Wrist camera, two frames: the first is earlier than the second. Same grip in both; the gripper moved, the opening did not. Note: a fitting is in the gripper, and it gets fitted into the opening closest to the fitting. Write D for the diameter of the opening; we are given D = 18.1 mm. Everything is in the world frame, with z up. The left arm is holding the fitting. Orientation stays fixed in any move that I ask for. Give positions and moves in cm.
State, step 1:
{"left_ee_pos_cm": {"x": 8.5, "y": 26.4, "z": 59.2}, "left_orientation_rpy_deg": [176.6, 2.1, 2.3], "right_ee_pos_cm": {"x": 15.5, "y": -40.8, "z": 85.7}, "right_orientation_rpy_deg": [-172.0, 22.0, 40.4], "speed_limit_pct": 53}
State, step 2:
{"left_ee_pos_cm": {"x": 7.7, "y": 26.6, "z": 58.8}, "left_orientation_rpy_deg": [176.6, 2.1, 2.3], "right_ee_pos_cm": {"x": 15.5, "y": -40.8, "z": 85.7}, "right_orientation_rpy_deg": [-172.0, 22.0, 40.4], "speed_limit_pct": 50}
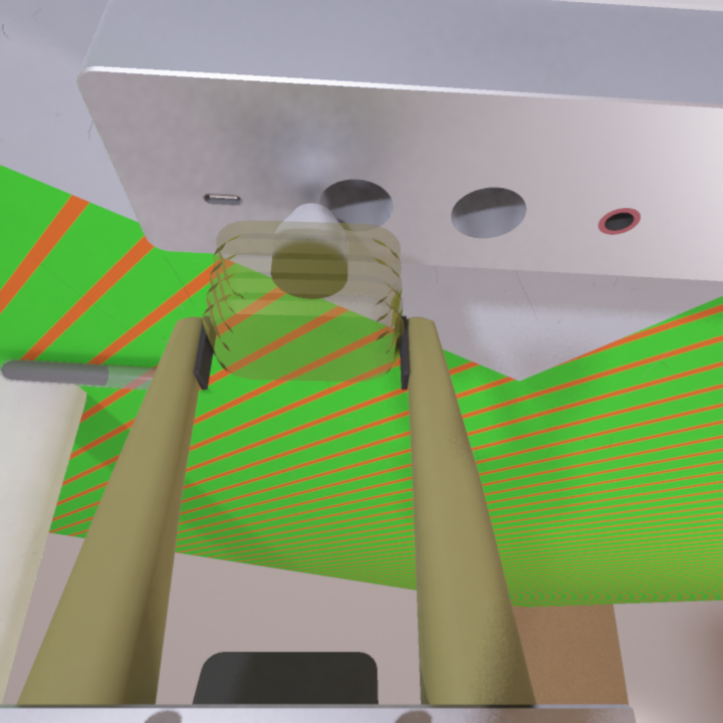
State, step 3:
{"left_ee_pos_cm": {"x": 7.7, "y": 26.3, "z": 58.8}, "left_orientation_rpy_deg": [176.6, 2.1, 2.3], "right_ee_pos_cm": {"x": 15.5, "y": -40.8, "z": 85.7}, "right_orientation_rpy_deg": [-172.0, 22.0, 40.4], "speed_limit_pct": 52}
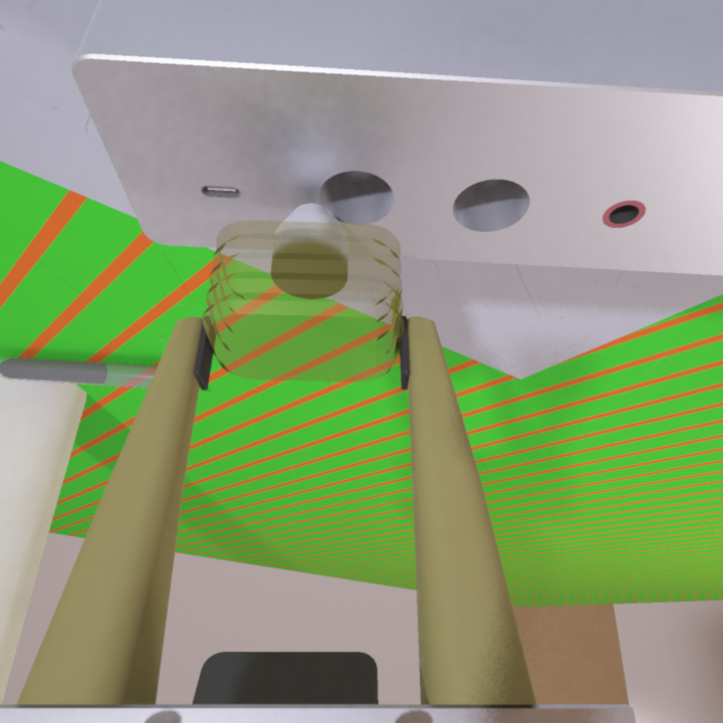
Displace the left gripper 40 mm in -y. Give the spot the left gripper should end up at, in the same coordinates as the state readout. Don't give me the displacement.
{"x": 7.7, "y": 22.3, "z": 58.8}
